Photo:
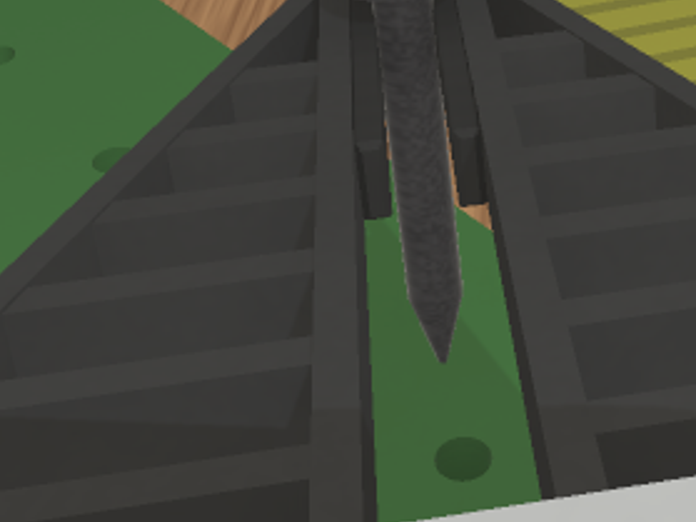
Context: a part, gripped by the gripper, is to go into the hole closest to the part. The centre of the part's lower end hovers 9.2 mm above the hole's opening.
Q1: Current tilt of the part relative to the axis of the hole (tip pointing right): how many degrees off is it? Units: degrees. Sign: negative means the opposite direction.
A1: 4

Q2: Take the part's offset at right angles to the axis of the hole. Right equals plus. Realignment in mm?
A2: 1.2 mm

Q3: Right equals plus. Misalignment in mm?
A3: -1.2 mm

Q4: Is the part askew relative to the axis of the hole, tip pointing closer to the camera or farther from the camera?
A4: closer
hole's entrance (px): [463, 458]
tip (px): [443, 361]
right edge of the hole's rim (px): [492, 456]
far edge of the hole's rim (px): [462, 436]
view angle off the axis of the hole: 43°
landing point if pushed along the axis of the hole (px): [446, 461]
